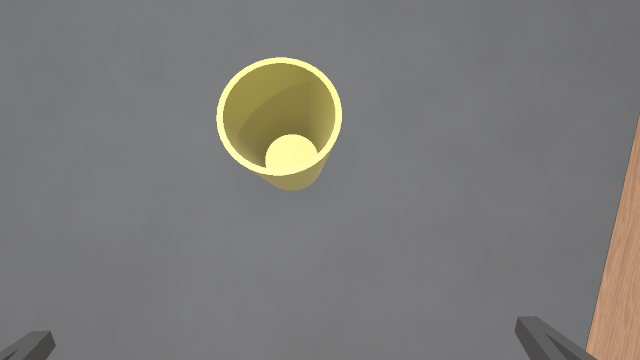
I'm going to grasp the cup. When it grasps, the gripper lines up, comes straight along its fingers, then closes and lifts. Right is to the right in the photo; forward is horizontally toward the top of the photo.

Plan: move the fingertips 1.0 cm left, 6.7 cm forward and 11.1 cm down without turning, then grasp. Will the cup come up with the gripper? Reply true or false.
false

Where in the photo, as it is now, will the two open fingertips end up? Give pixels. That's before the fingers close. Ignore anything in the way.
(188, 172) and (388, 166)
